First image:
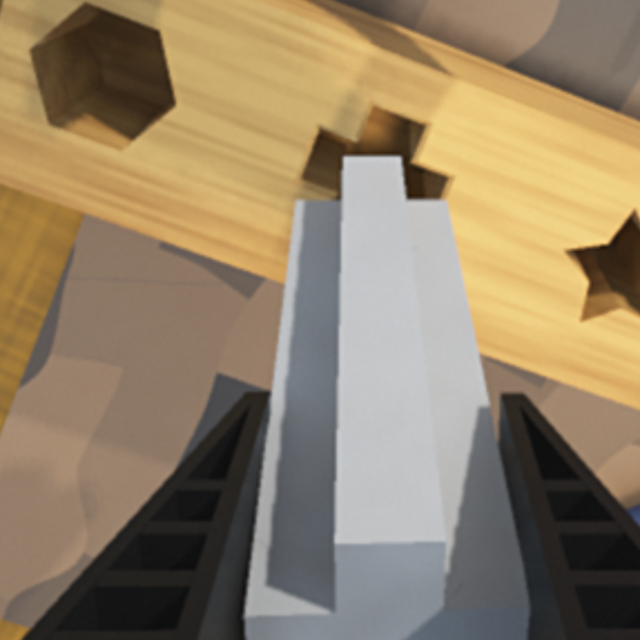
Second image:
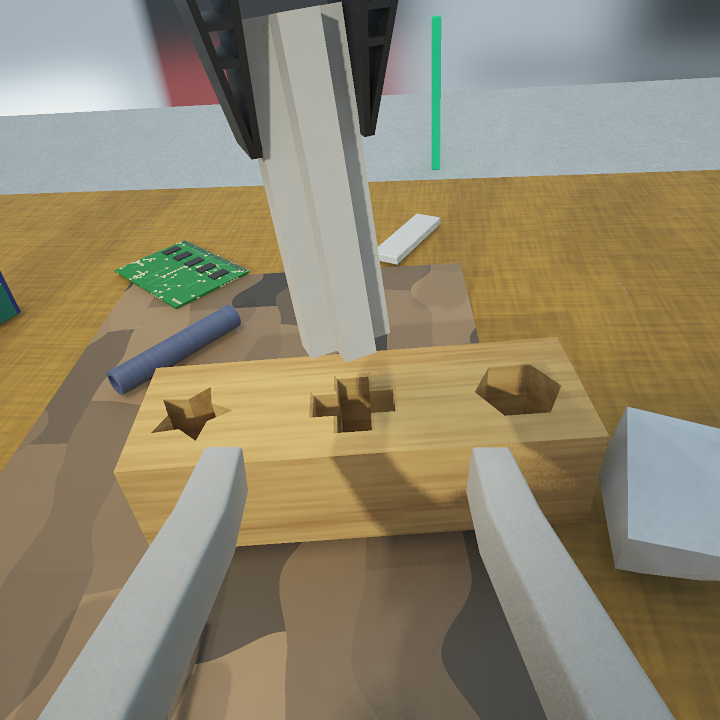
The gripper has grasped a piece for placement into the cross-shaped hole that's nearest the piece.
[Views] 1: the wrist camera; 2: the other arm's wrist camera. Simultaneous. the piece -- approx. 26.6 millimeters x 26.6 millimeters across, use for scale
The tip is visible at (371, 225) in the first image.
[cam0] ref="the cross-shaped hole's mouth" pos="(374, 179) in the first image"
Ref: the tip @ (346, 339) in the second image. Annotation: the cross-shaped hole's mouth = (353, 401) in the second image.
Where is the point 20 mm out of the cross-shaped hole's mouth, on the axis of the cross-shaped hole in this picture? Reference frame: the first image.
(373, 210)

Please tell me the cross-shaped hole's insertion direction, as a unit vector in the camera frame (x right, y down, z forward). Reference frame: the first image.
[-0.03, -0.30, 0.95]

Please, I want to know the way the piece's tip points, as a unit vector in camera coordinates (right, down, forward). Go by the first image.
[-0.06, -0.41, 0.91]

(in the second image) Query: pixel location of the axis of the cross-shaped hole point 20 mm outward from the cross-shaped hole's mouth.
(348, 354)

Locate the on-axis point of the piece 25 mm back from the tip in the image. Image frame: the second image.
(332, 266)

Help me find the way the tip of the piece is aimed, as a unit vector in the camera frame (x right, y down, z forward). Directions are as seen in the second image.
[0.15, 0.84, 0.52]

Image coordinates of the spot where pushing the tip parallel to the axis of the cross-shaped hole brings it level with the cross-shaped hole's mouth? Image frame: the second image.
(352, 399)

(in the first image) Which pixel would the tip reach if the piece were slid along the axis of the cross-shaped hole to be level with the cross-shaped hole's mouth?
(373, 183)

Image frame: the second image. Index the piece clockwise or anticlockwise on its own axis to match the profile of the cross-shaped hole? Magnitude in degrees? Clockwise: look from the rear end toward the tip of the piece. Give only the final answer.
clockwise, 20.6 degrees

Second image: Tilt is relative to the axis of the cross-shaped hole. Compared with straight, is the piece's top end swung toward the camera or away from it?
The top end is swung away from the camera.

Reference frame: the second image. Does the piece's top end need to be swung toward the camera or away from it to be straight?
The top end needs to be swung toward the camera.

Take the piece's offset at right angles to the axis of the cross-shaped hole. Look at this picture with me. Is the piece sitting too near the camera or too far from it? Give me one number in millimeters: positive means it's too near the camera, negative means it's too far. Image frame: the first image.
-0.9 mm

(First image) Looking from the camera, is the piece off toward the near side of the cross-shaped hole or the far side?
Far side

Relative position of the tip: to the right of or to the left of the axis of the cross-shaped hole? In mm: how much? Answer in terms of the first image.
left, 0.1 mm
